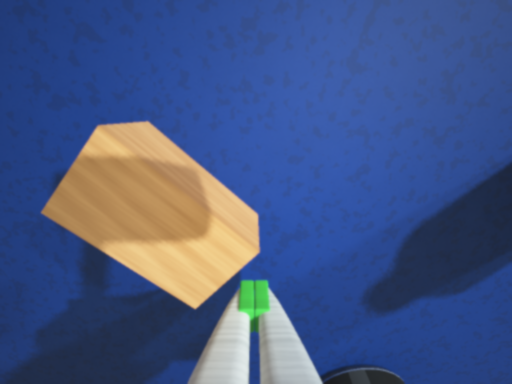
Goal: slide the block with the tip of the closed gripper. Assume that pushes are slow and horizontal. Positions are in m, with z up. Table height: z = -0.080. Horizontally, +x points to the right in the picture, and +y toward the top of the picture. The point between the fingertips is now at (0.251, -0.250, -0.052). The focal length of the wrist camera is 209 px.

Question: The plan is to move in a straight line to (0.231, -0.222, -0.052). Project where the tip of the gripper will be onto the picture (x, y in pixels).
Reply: (210, 244)

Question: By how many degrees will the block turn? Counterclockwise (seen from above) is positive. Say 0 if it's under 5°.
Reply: 6

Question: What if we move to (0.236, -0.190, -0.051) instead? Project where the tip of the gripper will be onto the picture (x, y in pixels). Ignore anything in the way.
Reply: (216, 179)

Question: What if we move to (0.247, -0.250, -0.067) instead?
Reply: (247, 270)

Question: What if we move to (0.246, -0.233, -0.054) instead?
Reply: (243, 260)

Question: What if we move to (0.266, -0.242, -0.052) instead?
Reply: (284, 277)
